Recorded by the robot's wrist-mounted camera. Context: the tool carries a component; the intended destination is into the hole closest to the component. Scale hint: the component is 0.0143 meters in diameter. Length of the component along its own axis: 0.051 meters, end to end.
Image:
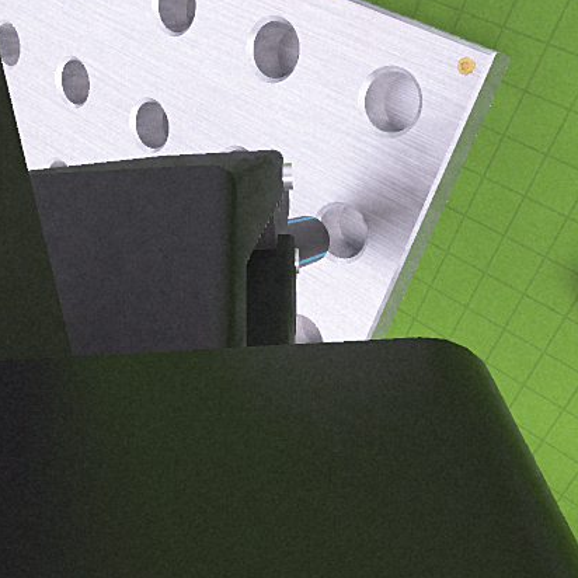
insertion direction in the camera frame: [0.50, -0.22, 0.84]
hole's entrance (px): x=339, y=233
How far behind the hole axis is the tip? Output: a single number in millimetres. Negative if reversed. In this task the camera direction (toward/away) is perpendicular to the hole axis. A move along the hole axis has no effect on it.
4
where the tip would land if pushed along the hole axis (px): x=328, y=231
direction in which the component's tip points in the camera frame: [0.40, -0.14, 0.90]
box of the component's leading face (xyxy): [287, 215, 330, 263]
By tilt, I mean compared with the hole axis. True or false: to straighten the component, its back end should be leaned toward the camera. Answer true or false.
false
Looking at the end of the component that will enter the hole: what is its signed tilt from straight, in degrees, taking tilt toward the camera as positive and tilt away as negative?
-7°
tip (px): x=308, y=239
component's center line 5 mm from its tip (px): x=300, y=241
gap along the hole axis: 12 mm
